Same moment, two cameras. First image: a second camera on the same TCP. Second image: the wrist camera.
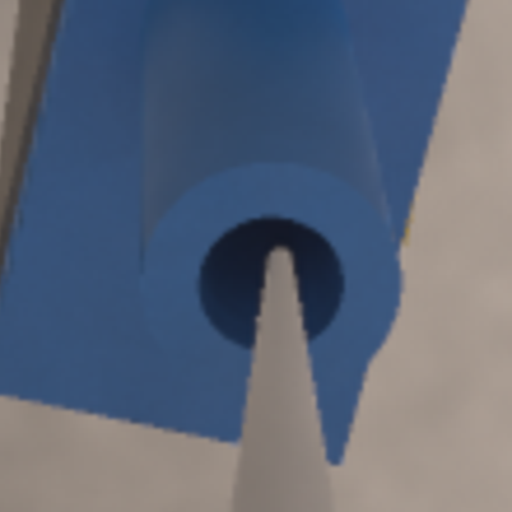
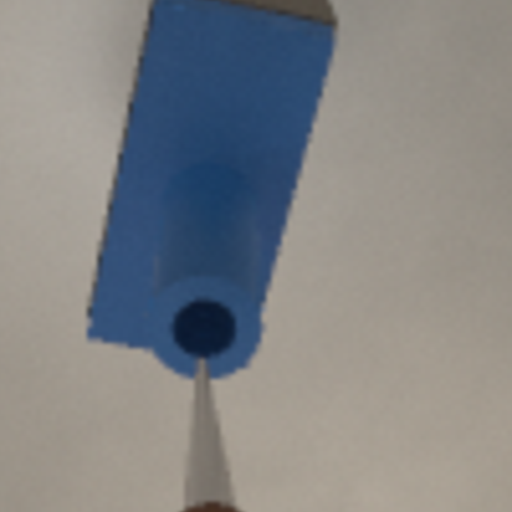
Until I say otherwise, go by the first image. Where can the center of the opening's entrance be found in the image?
(271, 285)
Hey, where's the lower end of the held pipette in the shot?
(279, 258)
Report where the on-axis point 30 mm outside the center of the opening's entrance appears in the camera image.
(291, 469)
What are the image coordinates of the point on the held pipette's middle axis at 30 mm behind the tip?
(281, 454)
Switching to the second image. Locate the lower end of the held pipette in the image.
(201, 362)
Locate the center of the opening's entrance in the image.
(204, 328)
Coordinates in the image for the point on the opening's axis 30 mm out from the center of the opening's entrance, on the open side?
(201, 420)
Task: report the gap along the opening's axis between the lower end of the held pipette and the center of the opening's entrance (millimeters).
5 mm
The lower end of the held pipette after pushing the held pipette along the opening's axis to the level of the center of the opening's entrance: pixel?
(202, 350)
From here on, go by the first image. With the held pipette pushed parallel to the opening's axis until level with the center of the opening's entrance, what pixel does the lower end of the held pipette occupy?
(277, 235)
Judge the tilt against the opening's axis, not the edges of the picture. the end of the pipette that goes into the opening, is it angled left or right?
right
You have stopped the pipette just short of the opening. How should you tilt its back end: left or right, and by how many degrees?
Right, 2°
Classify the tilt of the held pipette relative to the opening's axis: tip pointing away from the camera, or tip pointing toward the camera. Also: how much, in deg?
toward, 1 degree
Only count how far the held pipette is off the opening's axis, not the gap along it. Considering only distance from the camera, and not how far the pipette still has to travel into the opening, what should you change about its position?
Move it farther from the camera
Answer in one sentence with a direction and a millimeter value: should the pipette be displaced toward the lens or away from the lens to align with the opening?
It should be displaced 4 mm away from the lens.
